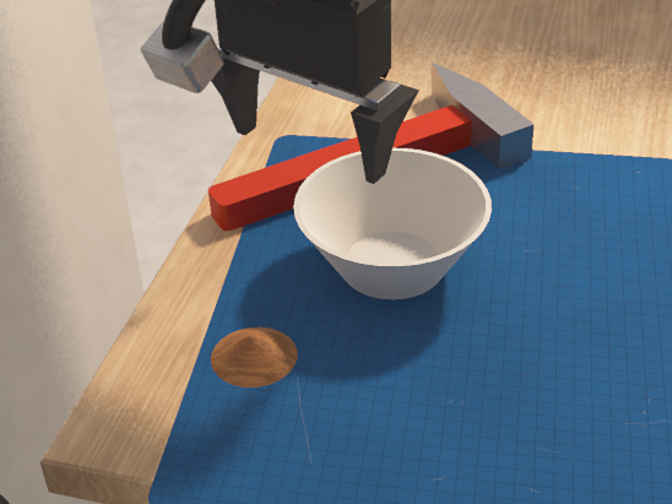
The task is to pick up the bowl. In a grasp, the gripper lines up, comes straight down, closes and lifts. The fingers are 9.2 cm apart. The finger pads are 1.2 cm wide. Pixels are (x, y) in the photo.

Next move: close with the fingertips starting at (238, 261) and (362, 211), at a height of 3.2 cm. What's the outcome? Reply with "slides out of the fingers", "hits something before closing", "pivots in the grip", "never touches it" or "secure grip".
pivots in the grip
